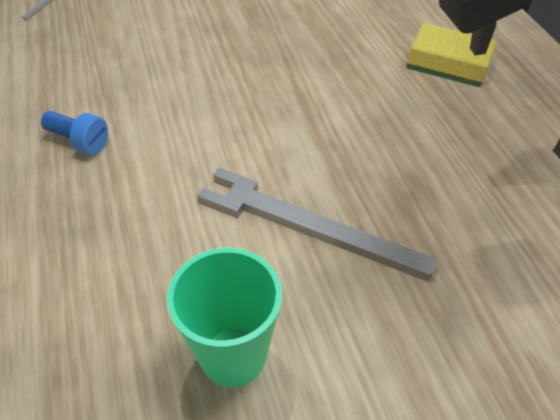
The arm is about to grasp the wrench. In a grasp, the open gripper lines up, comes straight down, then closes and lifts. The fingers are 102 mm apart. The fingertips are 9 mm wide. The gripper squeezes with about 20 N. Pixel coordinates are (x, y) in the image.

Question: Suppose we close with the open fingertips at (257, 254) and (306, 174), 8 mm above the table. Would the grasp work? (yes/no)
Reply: yes
